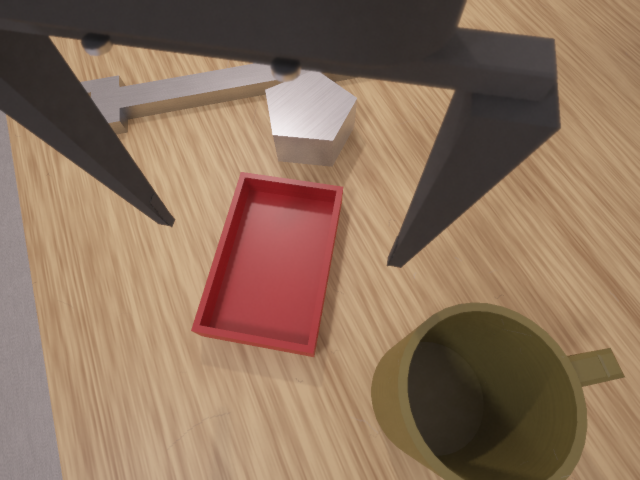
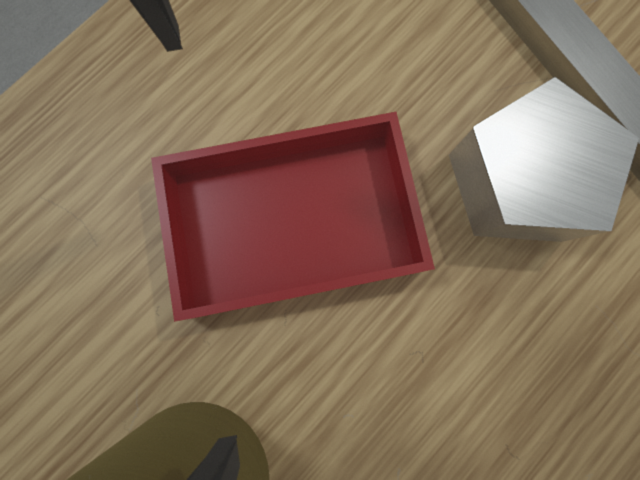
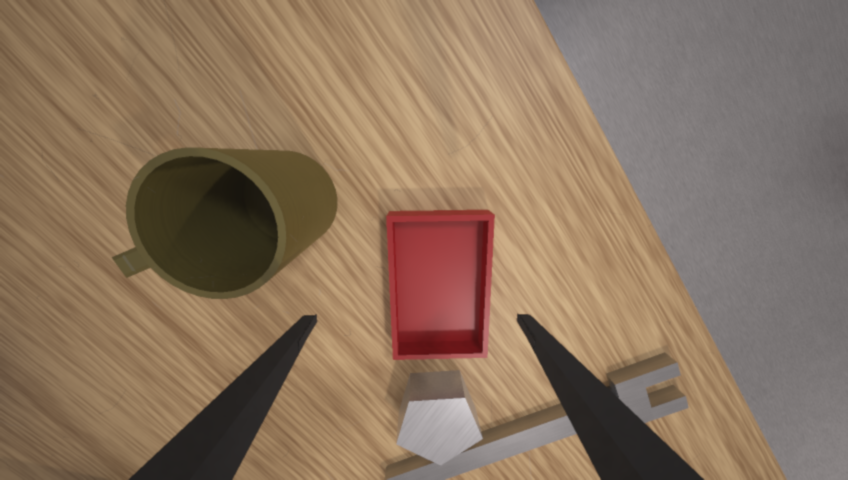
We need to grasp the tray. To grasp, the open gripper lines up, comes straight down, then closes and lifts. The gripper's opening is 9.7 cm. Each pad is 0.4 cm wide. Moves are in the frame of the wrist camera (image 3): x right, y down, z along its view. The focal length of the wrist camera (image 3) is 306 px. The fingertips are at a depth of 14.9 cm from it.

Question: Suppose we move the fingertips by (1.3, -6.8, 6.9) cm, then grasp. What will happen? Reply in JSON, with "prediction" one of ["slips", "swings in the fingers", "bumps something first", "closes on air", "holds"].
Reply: {"prediction": "closes on air"}

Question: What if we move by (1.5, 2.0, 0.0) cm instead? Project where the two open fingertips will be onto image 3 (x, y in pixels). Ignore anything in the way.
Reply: (348, 359) and (547, 357)

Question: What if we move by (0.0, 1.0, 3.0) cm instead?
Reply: (334, 322) and (501, 321)

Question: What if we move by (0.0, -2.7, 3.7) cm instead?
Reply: (338, 258) and (498, 258)

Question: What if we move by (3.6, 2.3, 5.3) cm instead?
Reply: (400, 331) and (546, 331)

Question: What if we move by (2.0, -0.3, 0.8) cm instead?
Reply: (361, 308) and (550, 308)

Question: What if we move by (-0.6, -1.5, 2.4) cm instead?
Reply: (321, 280) and (492, 280)

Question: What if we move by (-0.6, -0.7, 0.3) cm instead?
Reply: (307, 302) and (503, 301)

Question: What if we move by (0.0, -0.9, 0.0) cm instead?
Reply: (317, 299) and (516, 299)
